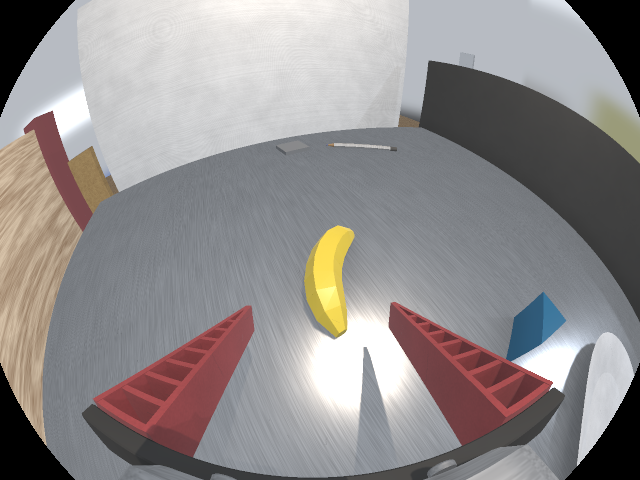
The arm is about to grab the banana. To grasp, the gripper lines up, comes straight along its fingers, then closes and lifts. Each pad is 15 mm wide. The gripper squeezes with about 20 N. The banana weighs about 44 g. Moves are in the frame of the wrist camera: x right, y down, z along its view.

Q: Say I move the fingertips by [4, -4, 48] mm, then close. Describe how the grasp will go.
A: It's held firmly, and lifts cleanly.

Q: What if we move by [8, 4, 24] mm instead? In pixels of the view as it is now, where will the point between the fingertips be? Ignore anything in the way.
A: [334, 312]

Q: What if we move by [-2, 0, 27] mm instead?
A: [317, 304]
